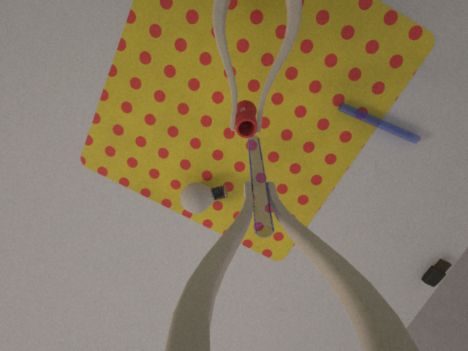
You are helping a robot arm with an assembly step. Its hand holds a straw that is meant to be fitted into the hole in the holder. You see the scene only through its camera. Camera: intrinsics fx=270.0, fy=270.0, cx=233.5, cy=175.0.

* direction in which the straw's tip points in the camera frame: [0.01, -0.56, 0.83]
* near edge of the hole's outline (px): (245, 121)
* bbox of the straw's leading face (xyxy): [247, 135, 259, 146]

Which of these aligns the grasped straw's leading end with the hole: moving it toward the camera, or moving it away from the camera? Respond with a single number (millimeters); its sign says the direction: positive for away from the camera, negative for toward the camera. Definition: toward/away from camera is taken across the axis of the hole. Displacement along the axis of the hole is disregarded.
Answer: -2

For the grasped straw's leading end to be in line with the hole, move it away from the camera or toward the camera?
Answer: toward

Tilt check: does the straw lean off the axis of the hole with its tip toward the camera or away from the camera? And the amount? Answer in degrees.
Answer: 0°

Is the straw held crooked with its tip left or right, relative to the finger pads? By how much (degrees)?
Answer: 0°
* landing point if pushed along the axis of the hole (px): (252, 131)
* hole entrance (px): (246, 128)
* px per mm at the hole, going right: 1.4
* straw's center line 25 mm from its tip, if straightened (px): (256, 160)
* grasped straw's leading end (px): (253, 140)
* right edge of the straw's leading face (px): (259, 140)
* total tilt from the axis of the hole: 0°
